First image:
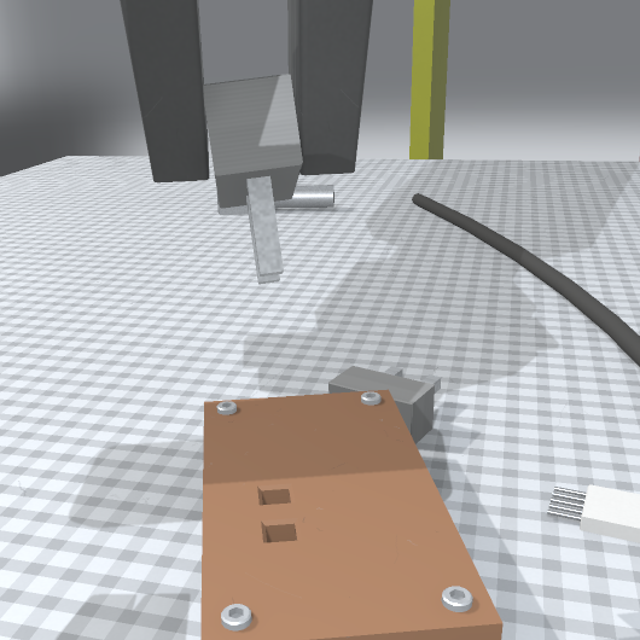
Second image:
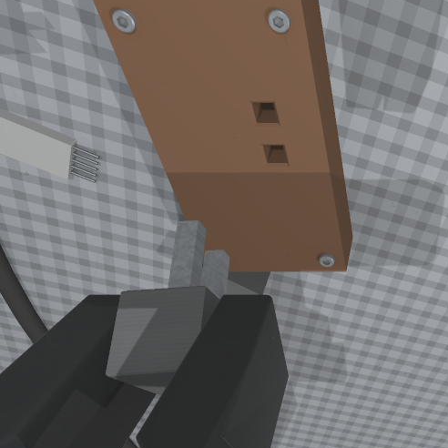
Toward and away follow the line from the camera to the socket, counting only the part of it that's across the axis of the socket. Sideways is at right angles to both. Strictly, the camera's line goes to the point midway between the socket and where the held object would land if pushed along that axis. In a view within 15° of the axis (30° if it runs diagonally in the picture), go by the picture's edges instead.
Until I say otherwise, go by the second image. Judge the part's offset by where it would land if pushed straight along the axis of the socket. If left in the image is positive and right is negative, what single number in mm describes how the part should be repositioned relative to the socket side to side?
-2 mm
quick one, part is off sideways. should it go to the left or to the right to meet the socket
to the right
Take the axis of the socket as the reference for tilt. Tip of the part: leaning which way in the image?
Left
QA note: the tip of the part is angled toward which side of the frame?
Left
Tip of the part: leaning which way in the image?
Left
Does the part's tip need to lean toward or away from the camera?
It needs to lean away from the camera.
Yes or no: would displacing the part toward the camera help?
No
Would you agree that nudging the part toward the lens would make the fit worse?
Yes
